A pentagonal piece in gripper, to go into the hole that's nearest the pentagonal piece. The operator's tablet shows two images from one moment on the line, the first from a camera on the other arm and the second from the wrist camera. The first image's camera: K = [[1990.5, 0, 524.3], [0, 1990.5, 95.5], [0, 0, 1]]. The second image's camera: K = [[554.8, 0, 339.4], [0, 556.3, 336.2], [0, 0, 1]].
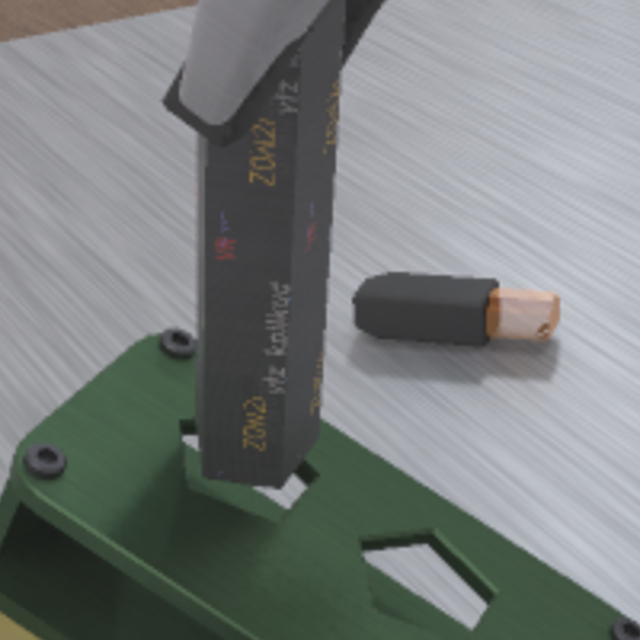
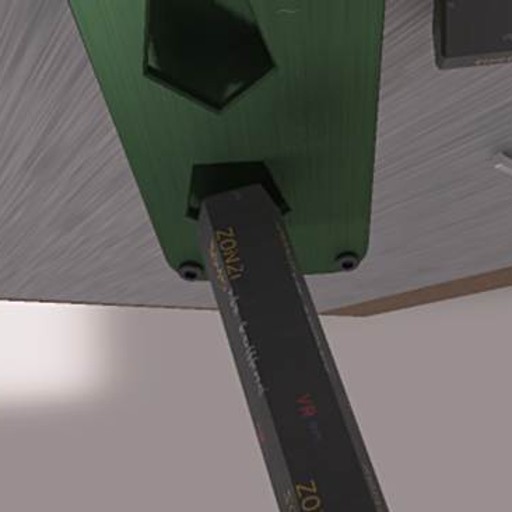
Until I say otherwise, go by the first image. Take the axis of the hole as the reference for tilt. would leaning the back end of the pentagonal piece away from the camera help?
yes
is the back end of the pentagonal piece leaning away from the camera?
no
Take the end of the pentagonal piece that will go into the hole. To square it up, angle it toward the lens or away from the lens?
Toward the lens
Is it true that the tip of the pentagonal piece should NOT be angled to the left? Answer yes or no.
no
